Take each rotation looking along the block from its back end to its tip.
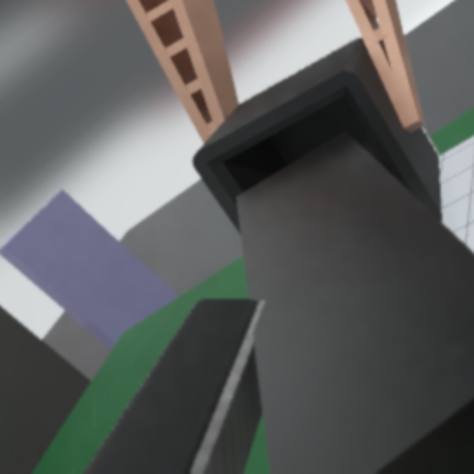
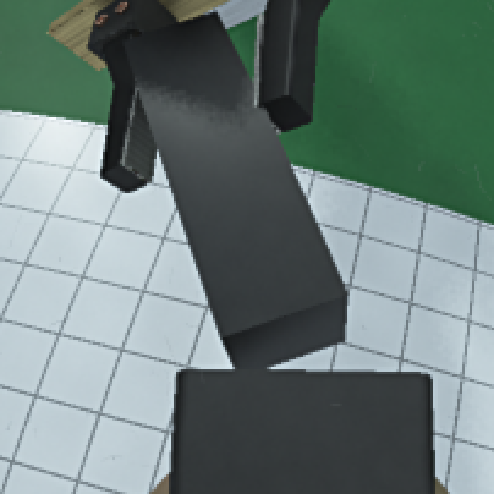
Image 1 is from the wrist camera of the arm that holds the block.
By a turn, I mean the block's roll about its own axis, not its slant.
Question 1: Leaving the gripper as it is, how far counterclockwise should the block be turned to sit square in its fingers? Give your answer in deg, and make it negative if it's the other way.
-29
